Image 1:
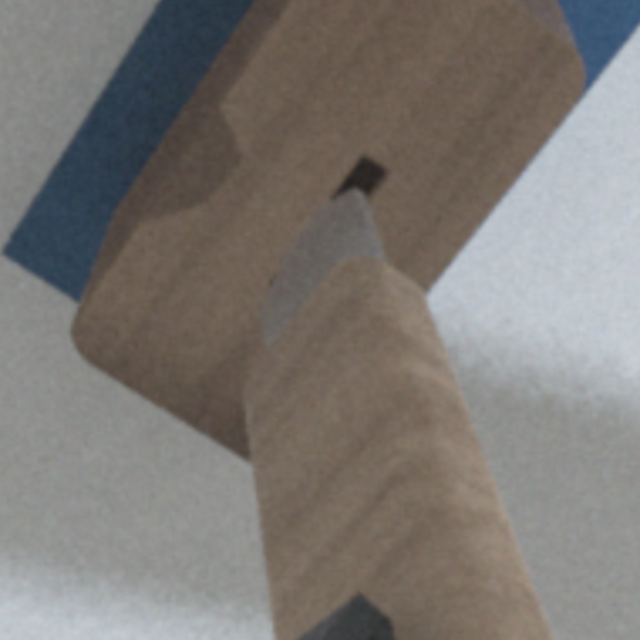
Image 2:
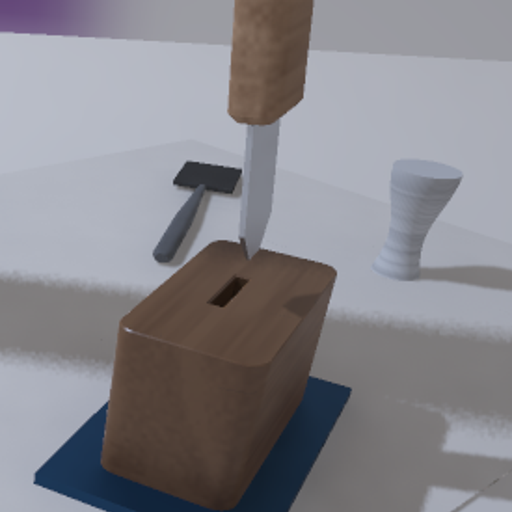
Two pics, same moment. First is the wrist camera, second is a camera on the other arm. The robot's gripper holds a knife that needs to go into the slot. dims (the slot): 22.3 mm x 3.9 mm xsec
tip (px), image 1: (305, 230)
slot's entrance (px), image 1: (325, 230)
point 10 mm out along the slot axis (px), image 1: (324, 257)
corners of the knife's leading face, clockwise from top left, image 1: (320, 205), (325, 208), (289, 255), (285, 252)
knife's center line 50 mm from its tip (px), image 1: (349, 413)
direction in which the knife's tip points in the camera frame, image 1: [-0.12, -0.55, 0.83]
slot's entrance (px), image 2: (230, 290)
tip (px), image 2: (252, 254)
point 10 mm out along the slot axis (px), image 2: (237, 253)
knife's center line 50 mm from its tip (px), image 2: (271, 37)
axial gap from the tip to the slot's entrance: 11.5 mm
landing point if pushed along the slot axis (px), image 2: (243, 297)
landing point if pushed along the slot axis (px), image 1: (307, 199)
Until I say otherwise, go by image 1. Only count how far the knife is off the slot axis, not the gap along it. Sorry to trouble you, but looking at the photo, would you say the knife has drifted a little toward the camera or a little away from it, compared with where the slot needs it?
toward
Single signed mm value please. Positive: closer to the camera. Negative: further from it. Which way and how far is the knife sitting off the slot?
4.0
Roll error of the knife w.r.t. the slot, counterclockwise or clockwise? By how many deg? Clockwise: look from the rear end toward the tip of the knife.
clockwise, 2 degrees
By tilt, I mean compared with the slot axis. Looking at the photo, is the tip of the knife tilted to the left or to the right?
To the left.
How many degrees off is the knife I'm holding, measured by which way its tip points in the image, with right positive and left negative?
-7°
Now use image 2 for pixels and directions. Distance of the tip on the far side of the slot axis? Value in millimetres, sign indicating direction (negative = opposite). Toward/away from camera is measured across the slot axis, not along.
-3.0
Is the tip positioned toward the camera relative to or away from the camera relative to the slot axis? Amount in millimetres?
toward, 3.0 mm
